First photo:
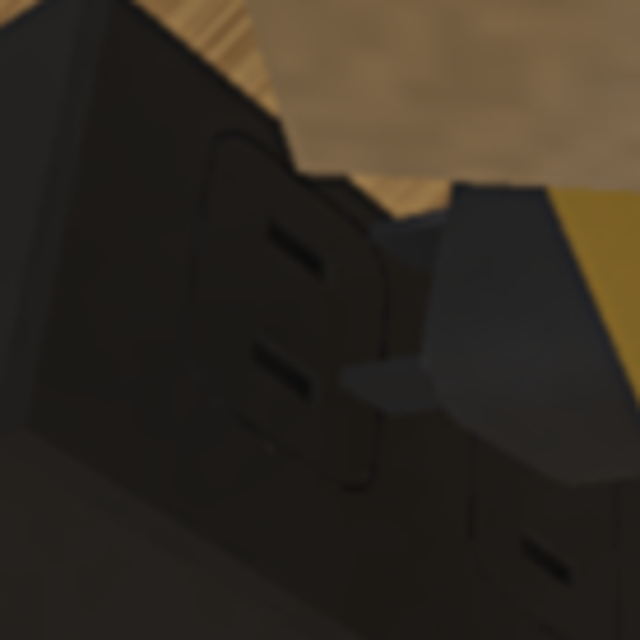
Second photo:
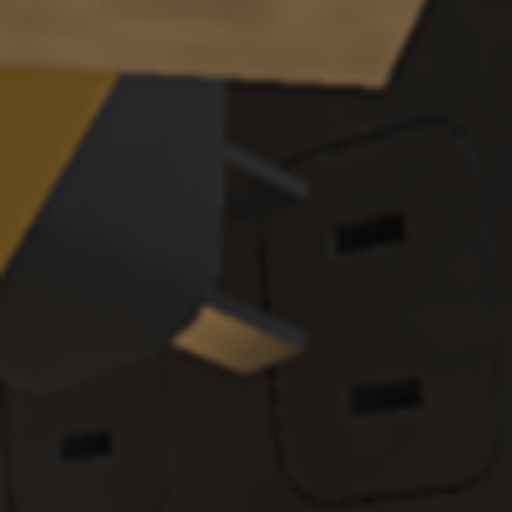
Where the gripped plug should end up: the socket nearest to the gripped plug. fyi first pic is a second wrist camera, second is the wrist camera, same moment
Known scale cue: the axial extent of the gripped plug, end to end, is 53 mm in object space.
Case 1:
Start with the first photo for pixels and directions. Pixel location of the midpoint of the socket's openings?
(294, 308)

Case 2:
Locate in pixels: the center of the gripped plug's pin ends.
(378, 319)

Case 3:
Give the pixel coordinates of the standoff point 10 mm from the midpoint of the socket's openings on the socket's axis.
(387, 260)

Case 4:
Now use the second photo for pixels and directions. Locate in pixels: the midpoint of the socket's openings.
(373, 314)

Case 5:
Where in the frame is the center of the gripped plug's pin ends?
(279, 278)

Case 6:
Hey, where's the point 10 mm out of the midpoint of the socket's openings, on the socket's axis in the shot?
(279, 305)

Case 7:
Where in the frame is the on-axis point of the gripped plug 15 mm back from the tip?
(130, 210)

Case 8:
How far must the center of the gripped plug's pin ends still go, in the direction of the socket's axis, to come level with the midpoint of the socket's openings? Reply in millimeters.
7 mm

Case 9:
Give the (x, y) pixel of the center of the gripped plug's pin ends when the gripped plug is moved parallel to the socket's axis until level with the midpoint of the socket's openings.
(342, 286)

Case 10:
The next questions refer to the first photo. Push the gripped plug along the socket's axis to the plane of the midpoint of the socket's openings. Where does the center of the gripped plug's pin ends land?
(314, 351)

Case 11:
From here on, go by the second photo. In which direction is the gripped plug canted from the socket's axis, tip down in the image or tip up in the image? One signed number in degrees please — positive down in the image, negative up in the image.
15

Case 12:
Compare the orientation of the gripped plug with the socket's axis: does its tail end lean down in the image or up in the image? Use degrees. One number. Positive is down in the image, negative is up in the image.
-15

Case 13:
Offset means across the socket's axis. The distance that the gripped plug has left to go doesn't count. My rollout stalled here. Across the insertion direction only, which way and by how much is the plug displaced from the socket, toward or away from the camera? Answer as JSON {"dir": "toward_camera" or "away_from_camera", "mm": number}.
{"dir": "away_from_camera", "mm": 3}

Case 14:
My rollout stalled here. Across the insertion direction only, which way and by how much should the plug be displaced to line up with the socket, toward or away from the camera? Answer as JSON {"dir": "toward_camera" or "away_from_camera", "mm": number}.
{"dir": "toward_camera", "mm": 3}

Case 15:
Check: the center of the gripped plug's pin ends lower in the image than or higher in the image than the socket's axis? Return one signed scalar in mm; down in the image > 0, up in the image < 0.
-2

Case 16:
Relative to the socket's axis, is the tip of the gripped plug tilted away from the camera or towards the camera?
Towards

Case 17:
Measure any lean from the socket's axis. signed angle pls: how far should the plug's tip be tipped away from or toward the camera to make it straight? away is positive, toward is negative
+5°

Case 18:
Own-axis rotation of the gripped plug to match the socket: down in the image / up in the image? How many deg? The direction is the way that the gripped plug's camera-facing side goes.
Down, 7°

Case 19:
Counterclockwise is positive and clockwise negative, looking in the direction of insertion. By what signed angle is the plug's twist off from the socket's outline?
+7°
